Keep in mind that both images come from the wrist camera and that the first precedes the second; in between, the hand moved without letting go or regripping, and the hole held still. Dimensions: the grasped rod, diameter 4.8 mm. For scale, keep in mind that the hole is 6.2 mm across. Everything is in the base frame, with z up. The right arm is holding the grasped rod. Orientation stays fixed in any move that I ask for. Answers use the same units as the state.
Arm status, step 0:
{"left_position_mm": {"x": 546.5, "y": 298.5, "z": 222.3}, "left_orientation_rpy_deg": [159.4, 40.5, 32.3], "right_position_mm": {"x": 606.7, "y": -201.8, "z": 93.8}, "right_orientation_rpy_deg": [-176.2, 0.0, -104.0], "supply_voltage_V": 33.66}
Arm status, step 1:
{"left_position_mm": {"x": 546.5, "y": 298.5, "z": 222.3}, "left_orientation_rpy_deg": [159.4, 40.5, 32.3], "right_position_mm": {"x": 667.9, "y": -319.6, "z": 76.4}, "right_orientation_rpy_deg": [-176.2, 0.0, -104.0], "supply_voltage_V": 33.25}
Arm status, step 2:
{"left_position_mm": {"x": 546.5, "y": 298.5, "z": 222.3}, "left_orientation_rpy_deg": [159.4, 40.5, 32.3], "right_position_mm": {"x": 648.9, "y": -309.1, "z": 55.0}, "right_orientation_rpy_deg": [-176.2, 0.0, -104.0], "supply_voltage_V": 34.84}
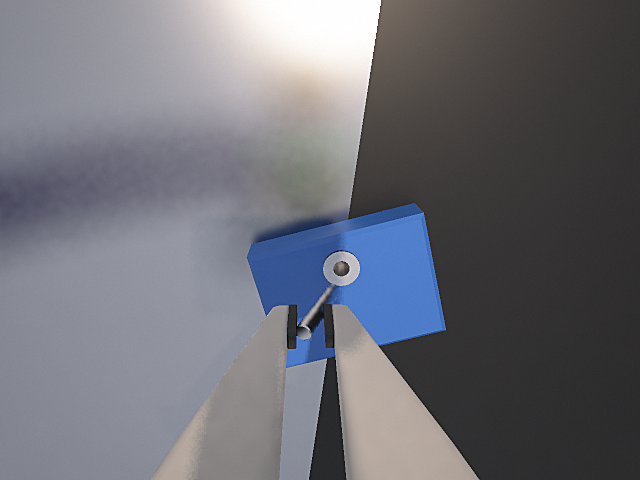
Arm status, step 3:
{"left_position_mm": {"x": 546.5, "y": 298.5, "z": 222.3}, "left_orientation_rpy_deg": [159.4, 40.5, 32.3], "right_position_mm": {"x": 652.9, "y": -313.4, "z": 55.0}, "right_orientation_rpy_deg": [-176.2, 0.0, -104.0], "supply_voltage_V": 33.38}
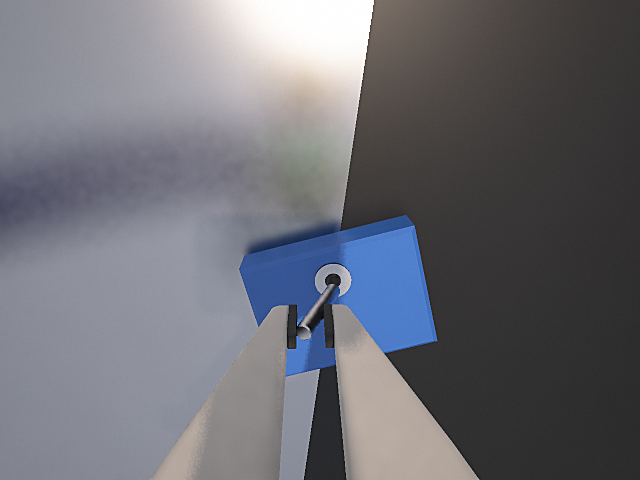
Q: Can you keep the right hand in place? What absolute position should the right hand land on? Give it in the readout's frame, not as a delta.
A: {"x": 652.9, "y": -313.4, "z": 55.0}
